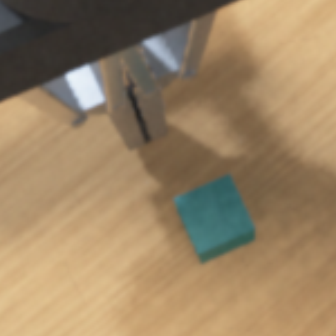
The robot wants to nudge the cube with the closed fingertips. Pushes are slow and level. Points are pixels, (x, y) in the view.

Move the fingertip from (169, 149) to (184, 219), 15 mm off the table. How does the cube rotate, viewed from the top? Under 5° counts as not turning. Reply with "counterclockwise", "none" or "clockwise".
counterclockwise

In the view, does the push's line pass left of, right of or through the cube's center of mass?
Left of it

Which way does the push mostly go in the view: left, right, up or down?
down
